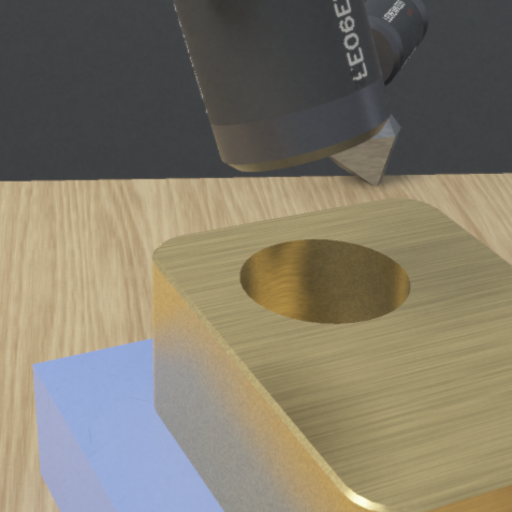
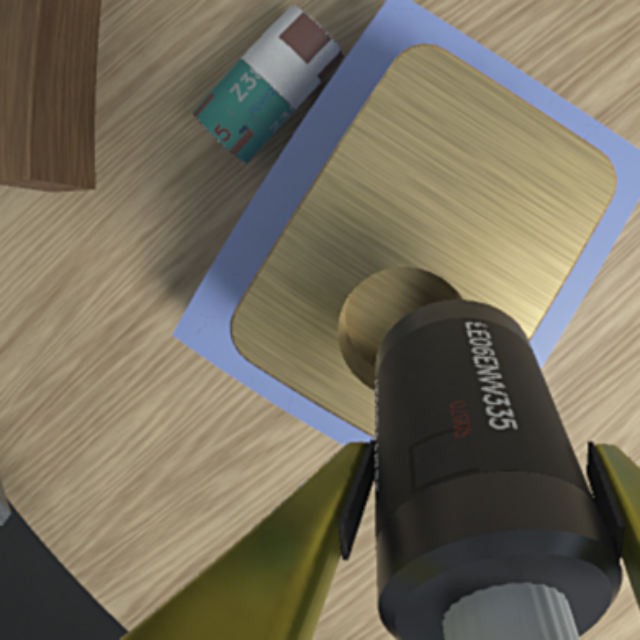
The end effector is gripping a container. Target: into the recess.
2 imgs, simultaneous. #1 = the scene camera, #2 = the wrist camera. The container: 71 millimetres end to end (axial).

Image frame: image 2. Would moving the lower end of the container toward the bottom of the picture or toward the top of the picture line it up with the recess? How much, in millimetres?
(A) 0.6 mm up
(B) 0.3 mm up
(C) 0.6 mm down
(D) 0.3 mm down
A
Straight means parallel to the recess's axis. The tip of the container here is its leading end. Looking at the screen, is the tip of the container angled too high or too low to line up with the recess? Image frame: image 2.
Too high
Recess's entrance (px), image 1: (325, 279)
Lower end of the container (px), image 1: (309, 145)
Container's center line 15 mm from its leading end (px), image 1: (285, 62)
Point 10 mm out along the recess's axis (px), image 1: (328, 233)
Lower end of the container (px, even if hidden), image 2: (454, 362)
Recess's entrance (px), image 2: (405, 334)
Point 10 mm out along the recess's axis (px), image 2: (406, 341)
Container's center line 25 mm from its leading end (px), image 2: (469, 445)
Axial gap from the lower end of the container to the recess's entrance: 30.6 mm
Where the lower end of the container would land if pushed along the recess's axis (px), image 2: (441, 336)
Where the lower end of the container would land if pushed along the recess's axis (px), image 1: (299, 296)
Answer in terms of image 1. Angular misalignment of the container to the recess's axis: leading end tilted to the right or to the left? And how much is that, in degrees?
19.1° right
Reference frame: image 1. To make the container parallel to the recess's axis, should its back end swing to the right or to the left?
Right
